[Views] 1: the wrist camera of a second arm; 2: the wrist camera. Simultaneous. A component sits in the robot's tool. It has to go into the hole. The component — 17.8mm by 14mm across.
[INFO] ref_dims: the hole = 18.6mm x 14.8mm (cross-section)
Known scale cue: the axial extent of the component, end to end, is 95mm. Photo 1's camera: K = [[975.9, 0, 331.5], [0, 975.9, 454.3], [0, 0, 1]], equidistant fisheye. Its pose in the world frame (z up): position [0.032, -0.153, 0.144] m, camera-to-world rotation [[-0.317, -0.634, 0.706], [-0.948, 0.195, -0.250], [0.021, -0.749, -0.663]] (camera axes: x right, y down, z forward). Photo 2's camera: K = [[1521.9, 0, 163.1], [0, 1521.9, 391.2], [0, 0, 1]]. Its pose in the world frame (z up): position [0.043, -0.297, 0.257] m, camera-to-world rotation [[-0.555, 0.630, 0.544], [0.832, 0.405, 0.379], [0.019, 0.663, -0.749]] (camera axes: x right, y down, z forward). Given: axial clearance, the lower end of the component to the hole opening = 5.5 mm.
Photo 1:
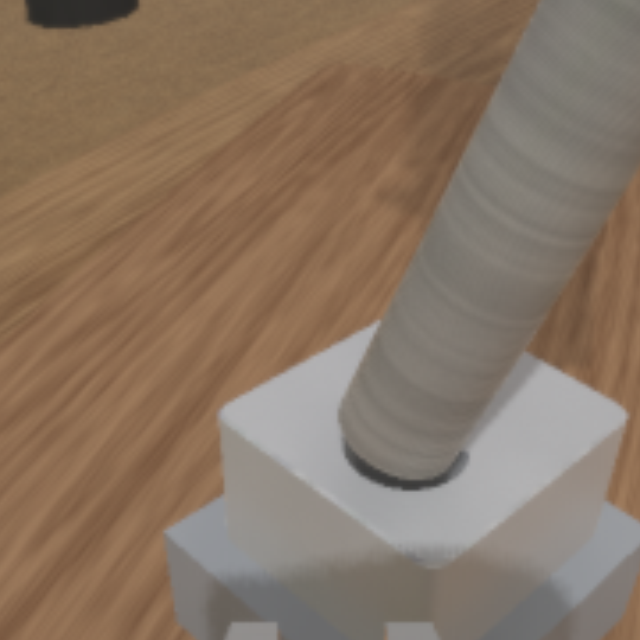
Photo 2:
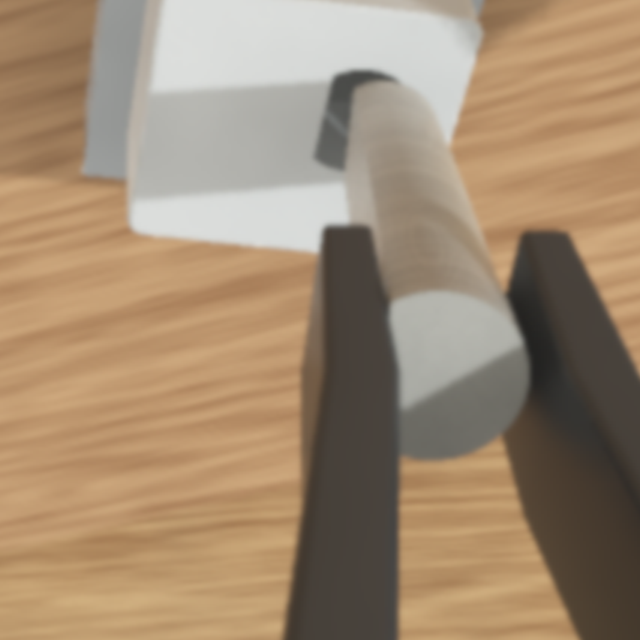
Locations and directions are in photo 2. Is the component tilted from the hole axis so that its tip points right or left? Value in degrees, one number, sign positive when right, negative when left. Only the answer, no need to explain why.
0
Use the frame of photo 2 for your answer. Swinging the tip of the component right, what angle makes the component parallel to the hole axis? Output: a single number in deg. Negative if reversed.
0
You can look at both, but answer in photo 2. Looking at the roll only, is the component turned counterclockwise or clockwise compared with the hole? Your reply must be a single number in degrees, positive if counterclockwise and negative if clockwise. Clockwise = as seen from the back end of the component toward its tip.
5
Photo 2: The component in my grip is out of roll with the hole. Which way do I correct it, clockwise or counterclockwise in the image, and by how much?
Clockwise, by 5°.
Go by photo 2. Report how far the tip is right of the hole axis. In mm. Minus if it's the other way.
3.2
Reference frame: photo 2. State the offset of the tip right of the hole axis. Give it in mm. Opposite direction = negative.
3.2
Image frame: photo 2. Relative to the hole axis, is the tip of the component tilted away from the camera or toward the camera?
Away
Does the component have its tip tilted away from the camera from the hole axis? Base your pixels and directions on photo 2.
Yes
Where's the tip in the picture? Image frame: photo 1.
[398, 429]
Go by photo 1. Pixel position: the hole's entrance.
[406, 446]
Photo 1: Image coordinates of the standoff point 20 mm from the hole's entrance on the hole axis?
[416, 332]
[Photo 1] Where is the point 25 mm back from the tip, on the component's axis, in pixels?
[472, 298]
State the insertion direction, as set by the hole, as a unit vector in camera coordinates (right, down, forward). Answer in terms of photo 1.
[-0.02, 0.75, 0.66]
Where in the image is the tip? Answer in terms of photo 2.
[382, 138]
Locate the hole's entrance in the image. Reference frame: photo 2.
[356, 121]
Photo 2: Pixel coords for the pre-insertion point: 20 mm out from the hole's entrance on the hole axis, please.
[372, 194]
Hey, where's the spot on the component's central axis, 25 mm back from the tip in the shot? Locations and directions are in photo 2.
[391, 182]
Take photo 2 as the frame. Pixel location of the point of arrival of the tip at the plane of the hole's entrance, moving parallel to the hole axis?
[377, 119]
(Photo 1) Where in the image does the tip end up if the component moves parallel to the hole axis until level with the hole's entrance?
[395, 458]
